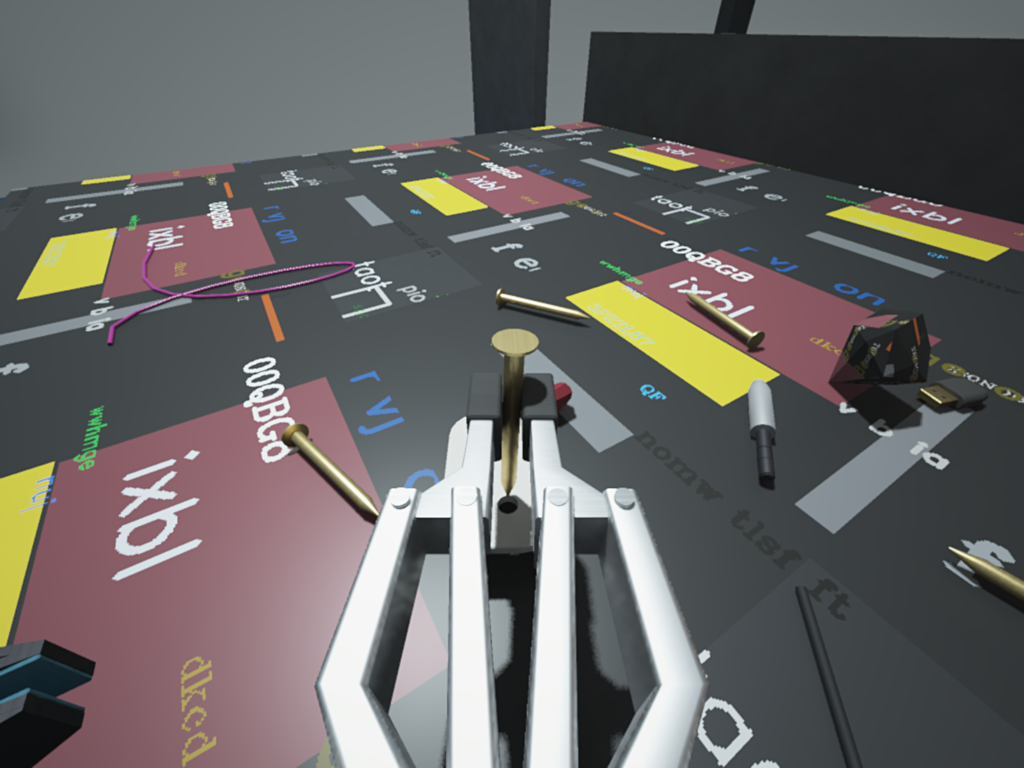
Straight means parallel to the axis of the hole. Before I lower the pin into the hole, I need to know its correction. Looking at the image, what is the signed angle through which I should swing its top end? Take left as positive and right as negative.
2°
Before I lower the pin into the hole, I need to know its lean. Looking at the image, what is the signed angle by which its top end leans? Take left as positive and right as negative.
-2°
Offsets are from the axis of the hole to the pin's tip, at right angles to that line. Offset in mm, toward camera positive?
-3.6 mm
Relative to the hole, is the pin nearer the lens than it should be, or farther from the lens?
Farther
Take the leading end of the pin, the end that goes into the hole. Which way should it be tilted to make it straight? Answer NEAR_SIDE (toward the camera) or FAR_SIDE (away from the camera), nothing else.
FAR_SIDE
